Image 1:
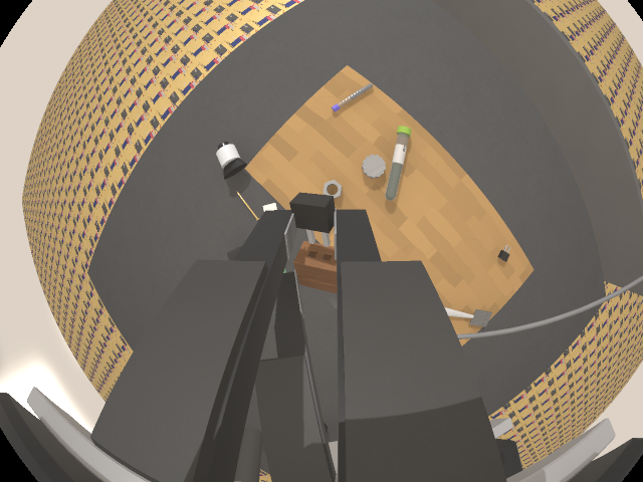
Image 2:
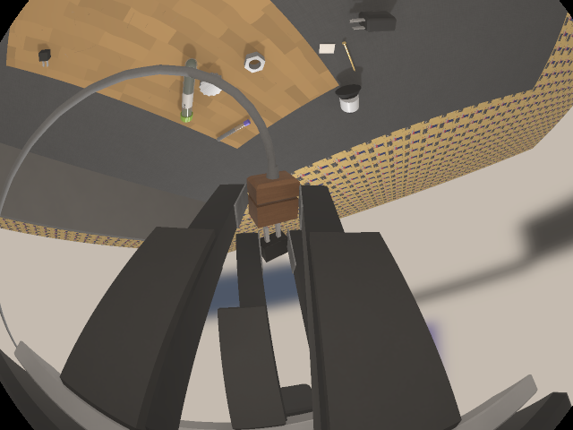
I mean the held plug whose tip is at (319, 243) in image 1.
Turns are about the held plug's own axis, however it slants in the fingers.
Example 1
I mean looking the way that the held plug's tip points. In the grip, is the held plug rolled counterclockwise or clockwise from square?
clockwise
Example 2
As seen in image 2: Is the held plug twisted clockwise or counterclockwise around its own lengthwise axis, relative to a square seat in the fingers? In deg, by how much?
22 degrees counterclockwise
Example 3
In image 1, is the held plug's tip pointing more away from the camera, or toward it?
away
